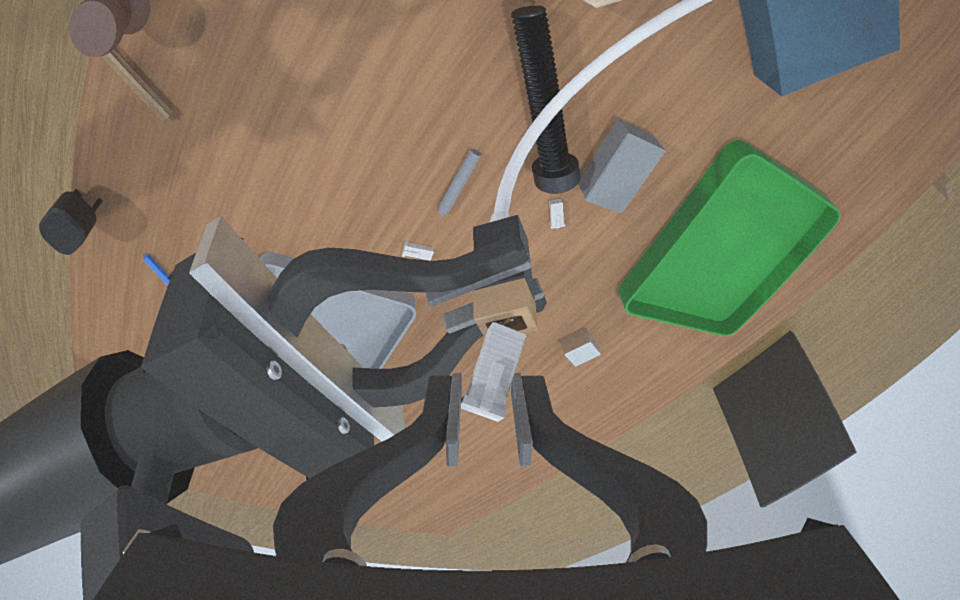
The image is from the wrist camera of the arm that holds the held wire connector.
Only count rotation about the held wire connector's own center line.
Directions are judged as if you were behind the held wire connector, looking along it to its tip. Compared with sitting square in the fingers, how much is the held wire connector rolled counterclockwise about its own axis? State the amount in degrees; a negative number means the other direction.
-13
